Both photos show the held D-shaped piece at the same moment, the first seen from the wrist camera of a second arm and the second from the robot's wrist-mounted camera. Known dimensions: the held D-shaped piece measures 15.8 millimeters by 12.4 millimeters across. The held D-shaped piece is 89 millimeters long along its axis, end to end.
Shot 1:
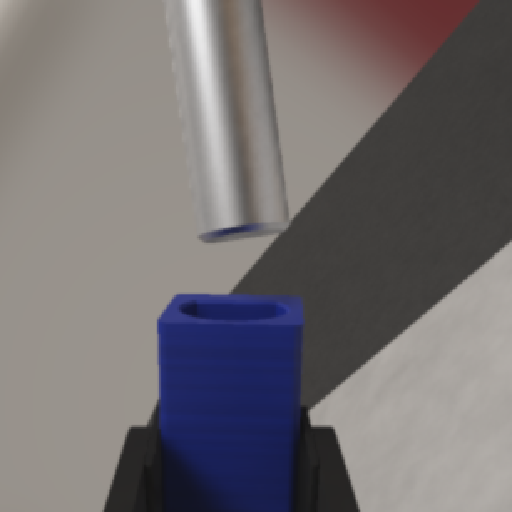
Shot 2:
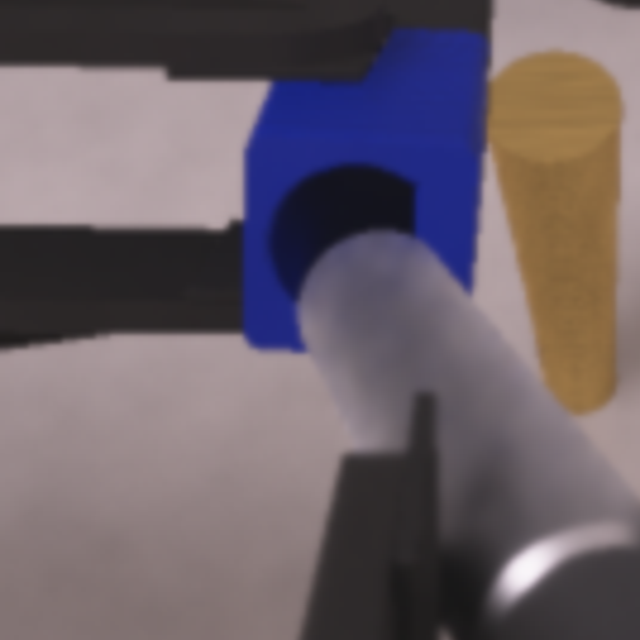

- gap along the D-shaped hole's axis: 11.6 mm
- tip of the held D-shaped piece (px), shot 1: x=244, y=236
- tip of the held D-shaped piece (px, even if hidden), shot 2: x=379, y=309
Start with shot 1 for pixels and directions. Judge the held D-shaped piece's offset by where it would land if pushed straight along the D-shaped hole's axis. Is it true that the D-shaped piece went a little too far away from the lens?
Yes
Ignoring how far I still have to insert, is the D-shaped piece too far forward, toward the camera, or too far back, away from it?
It's too far back.
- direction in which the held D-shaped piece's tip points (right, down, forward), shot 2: [-0.24, -0.27, 0.93]
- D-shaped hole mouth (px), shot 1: x=234, y=307
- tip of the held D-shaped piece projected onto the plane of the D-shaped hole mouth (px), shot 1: x=243, y=304
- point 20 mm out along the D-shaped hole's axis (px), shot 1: x=235, y=186
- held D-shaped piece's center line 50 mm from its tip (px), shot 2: x=478, y=460
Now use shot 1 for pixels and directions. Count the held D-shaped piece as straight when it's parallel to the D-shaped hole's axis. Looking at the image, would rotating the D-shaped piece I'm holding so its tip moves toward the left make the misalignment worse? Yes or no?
No
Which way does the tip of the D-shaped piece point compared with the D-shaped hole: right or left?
Right
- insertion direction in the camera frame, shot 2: [-0.01, -0.42, 0.91]
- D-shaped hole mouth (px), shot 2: x=358, y=251
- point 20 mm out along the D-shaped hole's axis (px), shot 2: x=341, y=327
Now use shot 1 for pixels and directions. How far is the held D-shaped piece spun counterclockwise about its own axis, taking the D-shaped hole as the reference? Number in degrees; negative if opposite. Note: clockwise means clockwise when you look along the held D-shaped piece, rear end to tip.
3
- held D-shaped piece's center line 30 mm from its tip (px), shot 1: x=219, y=53
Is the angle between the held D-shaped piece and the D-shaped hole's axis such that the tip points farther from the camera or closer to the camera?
closer
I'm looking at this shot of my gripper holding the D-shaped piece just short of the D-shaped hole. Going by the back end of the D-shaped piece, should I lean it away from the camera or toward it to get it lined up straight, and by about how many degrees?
Toward the camera, 13°
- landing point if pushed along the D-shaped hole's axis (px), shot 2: x=387, y=265
